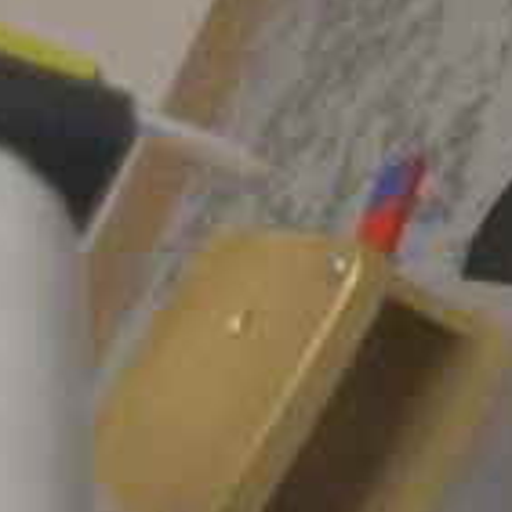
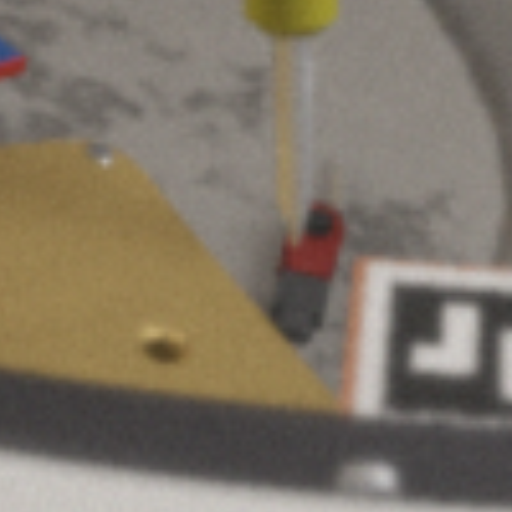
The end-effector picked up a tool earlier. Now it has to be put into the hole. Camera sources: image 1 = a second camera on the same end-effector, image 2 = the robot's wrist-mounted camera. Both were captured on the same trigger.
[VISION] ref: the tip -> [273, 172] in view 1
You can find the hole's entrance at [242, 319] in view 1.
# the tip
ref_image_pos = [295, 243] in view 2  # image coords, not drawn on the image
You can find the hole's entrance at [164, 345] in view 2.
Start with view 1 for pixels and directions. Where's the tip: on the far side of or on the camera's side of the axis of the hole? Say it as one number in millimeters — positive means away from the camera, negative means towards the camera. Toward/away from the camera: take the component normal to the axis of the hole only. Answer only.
+13.0
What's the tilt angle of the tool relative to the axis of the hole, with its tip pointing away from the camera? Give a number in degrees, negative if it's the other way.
-10
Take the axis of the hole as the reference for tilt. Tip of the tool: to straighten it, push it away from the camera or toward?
Away
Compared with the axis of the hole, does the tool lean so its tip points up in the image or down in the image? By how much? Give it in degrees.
10° up
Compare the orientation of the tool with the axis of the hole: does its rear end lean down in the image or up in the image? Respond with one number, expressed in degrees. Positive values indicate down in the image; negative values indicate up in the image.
+10
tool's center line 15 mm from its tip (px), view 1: [189, 139]
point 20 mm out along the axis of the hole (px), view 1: [133, 256]
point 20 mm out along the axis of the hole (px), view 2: [193, 216]
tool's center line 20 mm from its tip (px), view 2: [292, 109]
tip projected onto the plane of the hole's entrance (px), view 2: [288, 270]
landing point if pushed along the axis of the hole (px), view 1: [296, 185]
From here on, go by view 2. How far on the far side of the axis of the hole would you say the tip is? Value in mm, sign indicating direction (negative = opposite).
+22.7
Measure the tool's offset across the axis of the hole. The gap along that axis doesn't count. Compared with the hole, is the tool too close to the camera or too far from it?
Too far
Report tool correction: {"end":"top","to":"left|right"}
{"end":"top","to":"right"}
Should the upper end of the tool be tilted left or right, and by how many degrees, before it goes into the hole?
Right, 13 degrees
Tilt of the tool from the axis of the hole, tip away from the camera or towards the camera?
towards
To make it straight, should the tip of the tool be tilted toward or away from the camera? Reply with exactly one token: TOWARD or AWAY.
AWAY
